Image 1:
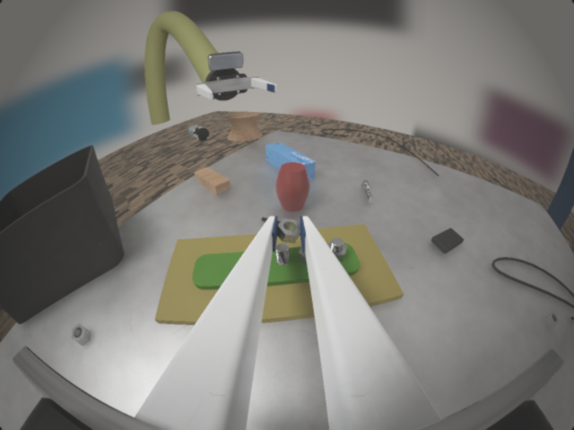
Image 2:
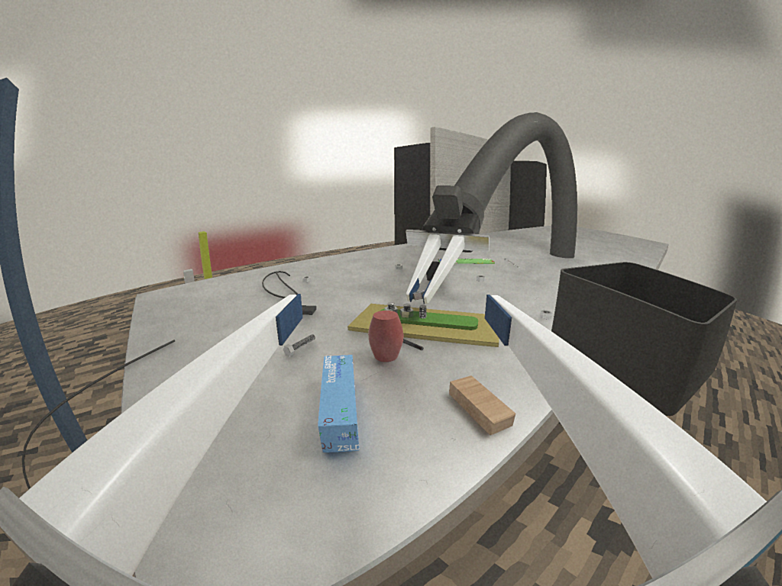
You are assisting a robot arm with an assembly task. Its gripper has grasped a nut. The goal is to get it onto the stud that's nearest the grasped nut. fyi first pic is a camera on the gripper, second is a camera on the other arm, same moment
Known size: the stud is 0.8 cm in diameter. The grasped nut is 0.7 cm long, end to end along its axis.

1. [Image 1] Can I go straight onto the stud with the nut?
No. Tilt the nut's rear end 16° left and 5° away from the camera, pivoting on its lower end. Move the nut 3.0 mm left and 1.5 mm towards the camera. Then push it straight on.
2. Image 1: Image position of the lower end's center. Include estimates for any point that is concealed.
(287, 234)
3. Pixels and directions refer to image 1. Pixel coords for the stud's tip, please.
(282, 247)
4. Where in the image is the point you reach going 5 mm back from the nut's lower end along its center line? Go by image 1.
(289, 229)
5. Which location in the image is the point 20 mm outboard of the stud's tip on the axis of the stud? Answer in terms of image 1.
(281, 221)
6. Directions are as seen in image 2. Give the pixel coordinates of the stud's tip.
(423, 306)
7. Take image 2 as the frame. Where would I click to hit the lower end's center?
(420, 298)
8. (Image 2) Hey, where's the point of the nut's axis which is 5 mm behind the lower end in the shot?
(419, 293)
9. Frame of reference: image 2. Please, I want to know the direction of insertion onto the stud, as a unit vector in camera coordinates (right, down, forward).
[0.01, 0.95, 0.31]
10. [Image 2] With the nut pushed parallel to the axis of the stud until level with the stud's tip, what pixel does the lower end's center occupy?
(419, 306)
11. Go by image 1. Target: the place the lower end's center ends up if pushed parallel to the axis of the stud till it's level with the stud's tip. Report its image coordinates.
(287, 245)
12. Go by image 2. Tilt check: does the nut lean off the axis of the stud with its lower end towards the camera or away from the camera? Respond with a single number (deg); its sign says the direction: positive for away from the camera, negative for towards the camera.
-9
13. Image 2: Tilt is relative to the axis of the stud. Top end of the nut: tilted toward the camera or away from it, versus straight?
Away
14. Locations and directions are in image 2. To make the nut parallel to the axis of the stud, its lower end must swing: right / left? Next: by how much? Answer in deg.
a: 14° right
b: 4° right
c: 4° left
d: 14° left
d
